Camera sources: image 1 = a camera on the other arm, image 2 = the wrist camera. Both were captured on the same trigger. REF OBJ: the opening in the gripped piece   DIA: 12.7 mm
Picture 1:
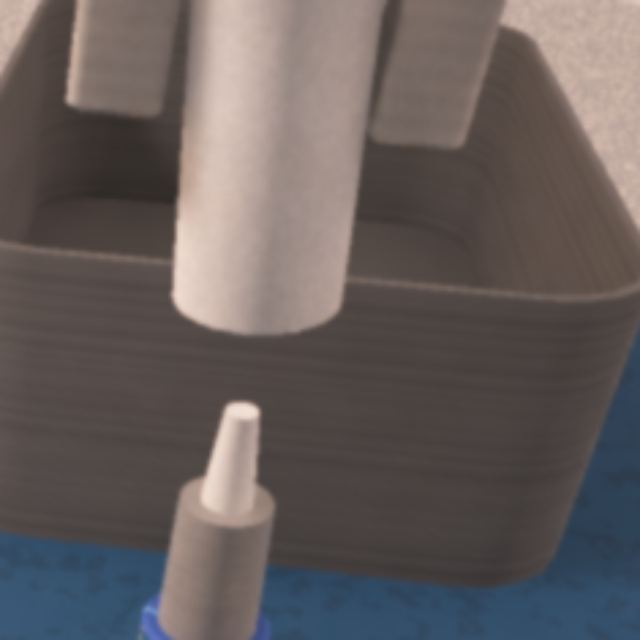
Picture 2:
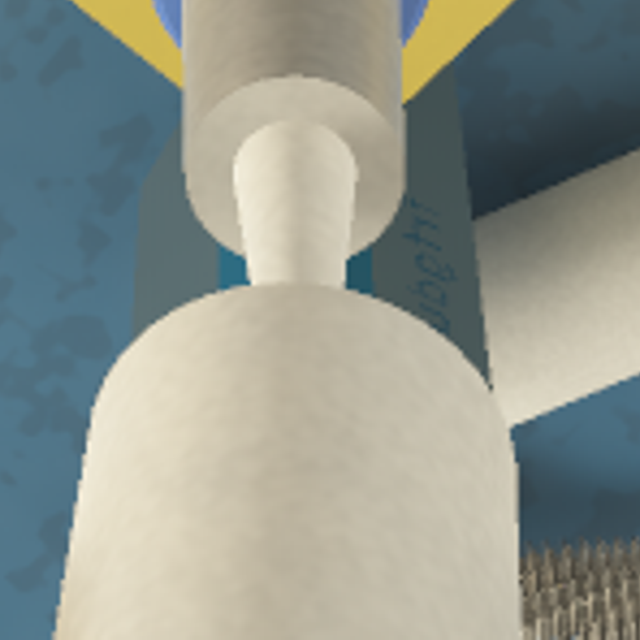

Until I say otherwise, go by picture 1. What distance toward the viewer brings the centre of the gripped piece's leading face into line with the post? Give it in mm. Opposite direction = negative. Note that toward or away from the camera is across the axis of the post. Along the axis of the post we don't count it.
3
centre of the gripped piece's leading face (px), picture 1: (256, 300)
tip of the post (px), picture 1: (242, 410)
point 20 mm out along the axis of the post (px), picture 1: (275, 223)
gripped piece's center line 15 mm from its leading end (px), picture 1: (271, 149)
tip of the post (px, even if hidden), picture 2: (298, 334)
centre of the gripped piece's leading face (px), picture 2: (300, 461)
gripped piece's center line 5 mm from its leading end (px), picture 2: (294, 558)
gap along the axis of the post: 11 mm
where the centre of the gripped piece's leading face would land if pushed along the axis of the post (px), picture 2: (296, 275)
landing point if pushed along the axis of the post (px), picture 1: (239, 397)
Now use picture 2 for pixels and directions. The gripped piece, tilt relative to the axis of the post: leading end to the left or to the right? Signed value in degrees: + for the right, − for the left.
4
